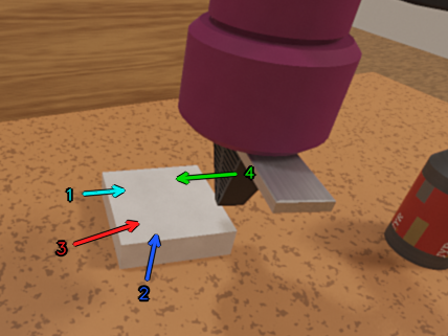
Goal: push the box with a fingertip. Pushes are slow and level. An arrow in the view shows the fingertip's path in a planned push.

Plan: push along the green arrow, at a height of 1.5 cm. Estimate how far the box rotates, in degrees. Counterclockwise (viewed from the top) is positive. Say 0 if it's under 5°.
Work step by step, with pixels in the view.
The push goes from (235, 174) to (178, 178).
In the view, it goes mostly left.
The center of mass is at (163, 211).
The push's line passes above the center of mass.
Pushing left, above the center of mass, turns it counterclockwise.
Answer: 16
